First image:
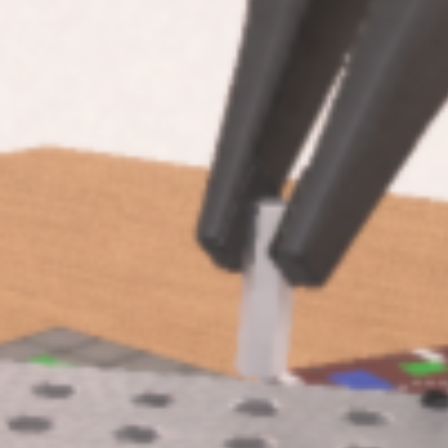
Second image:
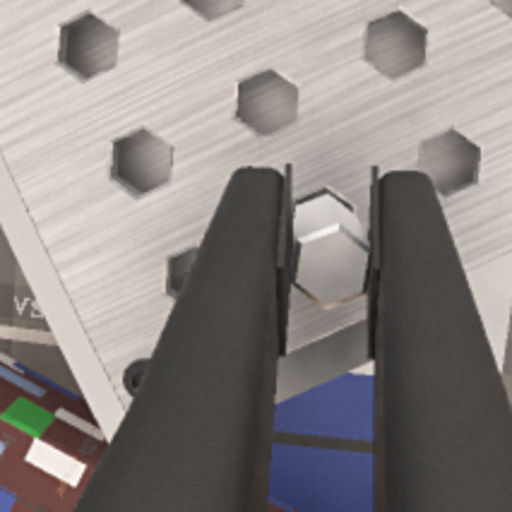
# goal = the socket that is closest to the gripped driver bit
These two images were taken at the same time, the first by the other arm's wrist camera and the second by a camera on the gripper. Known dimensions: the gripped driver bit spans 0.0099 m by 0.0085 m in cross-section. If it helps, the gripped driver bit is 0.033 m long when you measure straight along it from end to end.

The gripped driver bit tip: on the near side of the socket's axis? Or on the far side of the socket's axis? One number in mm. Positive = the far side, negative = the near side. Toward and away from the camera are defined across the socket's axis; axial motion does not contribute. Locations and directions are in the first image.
+0.1
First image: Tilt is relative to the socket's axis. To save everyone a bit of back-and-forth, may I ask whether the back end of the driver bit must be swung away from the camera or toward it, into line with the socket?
Toward
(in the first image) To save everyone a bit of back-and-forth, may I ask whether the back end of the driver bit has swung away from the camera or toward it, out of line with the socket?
Away
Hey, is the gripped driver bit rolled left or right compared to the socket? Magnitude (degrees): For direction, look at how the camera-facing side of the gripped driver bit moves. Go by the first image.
left, 4°
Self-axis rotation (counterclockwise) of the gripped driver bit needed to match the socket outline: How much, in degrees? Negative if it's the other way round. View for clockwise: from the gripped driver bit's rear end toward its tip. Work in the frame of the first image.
+4
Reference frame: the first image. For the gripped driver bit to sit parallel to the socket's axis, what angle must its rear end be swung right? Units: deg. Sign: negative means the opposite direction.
+1
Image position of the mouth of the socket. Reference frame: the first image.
(256, 407)
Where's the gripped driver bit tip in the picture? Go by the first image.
(259, 374)
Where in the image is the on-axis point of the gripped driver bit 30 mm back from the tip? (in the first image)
(274, 217)
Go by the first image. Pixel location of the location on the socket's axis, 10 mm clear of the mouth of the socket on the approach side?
(262, 359)
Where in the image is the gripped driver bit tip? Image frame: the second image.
(322, 227)
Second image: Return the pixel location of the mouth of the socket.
(322, 222)
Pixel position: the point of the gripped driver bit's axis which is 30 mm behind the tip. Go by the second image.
(331, 264)
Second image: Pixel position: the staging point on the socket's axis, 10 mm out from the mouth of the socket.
(322, 229)
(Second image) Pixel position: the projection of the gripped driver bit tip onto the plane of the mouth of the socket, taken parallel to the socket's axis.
(322, 222)
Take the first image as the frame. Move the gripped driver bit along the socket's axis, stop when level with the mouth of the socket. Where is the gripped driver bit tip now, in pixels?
(256, 406)
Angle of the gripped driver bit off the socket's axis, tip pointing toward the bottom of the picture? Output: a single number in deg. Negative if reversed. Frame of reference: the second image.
-1
